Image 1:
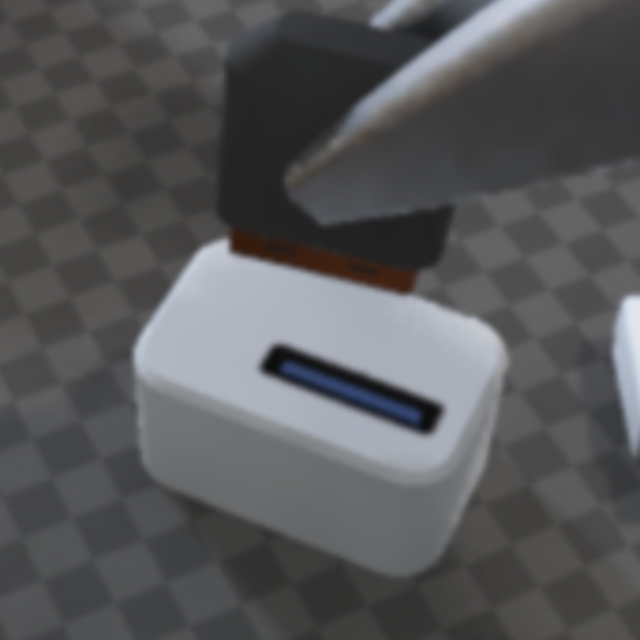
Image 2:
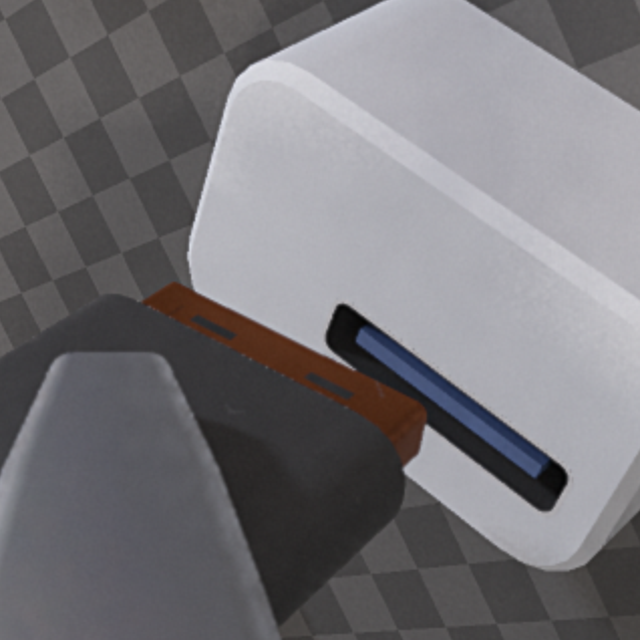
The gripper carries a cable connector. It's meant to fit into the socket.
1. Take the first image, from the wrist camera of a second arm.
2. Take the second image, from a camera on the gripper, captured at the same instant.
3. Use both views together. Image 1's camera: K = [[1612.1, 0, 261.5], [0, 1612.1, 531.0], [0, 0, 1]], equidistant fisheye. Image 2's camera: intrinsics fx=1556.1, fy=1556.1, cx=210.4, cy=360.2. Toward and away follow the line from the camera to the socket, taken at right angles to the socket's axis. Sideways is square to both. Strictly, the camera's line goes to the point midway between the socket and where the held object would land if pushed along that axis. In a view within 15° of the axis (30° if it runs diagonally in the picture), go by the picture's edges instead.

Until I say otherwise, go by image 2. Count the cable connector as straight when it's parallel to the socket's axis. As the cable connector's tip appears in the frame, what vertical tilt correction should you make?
Tip tilted down
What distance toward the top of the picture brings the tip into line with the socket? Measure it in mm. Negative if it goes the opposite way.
-12
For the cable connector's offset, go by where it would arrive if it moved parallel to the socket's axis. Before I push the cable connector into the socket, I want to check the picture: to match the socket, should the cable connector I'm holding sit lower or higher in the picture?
lower
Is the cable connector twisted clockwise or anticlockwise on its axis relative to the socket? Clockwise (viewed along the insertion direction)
anticlockwise
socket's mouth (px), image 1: [351, 388]
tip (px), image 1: [323, 262]
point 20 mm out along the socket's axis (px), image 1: [359, 304]
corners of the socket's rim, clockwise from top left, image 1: [274, 341], [446, 406], [430, 437], [256, 370]
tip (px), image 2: [290, 365]
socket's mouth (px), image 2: [441, 405]
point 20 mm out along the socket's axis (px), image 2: [320, 501]
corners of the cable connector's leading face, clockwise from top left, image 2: [169, 276], [430, 405], [419, 460], [165, 330]
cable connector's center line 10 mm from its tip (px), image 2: [225, 414]
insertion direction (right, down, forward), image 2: [0.65, -0.43, 0.63]
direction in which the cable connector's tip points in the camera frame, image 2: [0.60, -0.43, 0.67]
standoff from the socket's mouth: 17 mm
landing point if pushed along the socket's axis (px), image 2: [394, 293]
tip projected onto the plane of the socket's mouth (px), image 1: [318, 332]
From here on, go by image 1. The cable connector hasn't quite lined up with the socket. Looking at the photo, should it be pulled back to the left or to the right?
It should be pulled back to the right.
